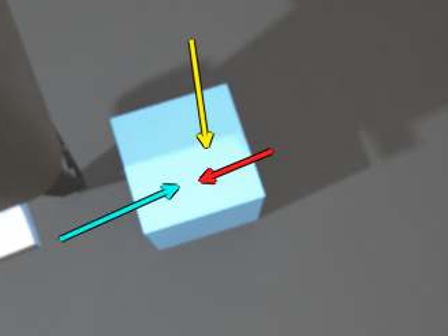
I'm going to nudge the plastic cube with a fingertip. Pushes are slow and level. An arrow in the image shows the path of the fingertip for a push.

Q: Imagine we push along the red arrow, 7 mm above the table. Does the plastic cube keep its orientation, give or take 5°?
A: Yes.
